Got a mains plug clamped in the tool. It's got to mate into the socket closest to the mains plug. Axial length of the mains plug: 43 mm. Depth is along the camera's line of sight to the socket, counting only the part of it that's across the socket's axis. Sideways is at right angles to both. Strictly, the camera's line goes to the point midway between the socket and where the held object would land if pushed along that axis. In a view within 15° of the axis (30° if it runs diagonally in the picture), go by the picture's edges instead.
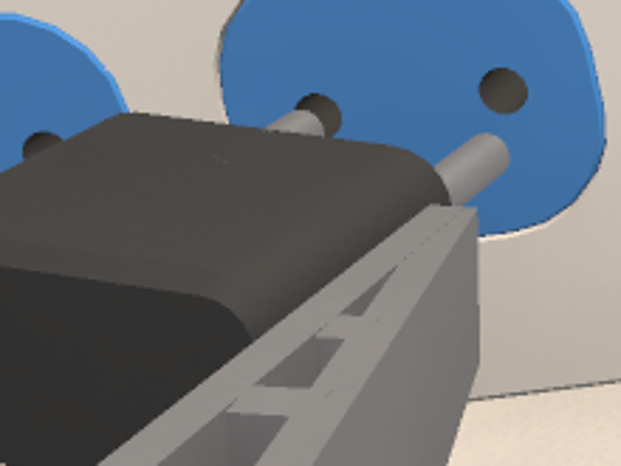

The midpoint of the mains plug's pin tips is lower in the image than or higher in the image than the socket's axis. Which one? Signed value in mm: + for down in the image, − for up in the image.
1.8

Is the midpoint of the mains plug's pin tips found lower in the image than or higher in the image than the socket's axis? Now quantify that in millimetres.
Lower, 1.8 mm

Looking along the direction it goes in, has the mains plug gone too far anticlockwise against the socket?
No

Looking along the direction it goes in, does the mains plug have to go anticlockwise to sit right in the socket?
Yes

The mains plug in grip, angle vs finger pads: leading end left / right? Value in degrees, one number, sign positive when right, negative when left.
9

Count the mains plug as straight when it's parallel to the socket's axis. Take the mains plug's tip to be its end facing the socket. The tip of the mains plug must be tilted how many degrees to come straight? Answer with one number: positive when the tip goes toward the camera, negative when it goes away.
-7°

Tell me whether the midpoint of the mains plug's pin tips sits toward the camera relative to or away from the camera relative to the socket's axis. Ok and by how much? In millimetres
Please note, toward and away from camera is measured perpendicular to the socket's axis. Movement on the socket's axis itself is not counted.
Toward, 0.7 mm
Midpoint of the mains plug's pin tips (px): (397, 140)
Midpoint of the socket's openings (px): (410, 103)
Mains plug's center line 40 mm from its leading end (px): (91, 351)
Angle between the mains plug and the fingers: 9 deg
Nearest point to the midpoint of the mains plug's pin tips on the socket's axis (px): (379, 132)
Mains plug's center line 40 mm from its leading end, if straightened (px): (169, 353)
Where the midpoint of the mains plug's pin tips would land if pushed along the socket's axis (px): (428, 112)
